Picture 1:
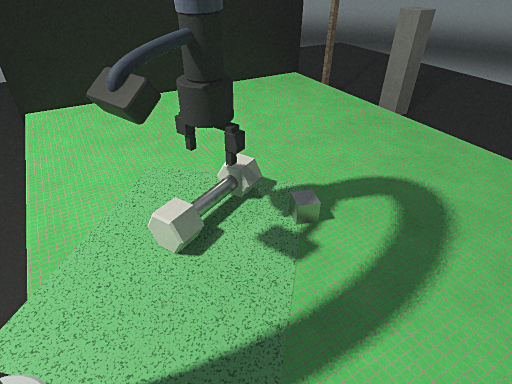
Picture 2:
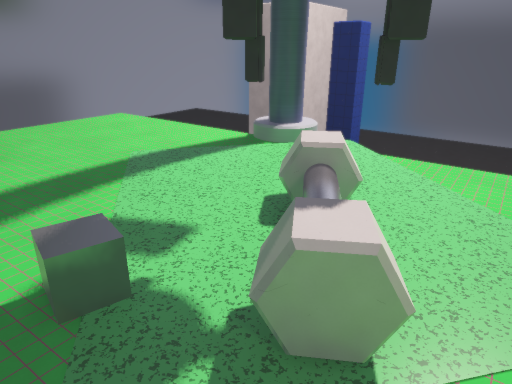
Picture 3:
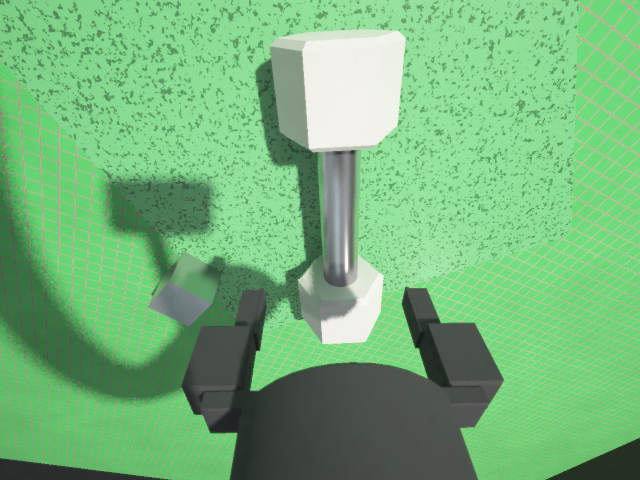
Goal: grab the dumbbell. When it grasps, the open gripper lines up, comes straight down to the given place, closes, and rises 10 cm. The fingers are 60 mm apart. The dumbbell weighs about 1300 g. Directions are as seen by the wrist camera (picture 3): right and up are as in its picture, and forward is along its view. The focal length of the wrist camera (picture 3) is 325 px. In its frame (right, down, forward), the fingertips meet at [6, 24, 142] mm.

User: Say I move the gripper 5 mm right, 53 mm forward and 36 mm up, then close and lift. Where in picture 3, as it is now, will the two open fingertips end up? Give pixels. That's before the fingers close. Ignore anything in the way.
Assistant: [289, 221] and [389, 220]

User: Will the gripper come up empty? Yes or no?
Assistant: Yes

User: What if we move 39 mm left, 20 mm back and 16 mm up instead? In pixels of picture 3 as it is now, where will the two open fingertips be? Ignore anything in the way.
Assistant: [151, 263] and [312, 262]

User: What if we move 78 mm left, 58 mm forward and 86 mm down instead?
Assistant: [154, 421] and [253, 418]

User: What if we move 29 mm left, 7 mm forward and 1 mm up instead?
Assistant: [204, 291] and [336, 290]

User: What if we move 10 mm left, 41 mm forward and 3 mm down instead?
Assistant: [260, 288] and [367, 287]

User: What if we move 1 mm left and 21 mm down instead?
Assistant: [264, 345] and [401, 343]

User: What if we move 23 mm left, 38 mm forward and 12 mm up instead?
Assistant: [235, 263] and [343, 262]

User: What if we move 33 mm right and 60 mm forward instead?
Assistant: [335, 279] and [431, 278]

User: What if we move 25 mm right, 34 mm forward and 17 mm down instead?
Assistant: [322, 317] and [433, 316]
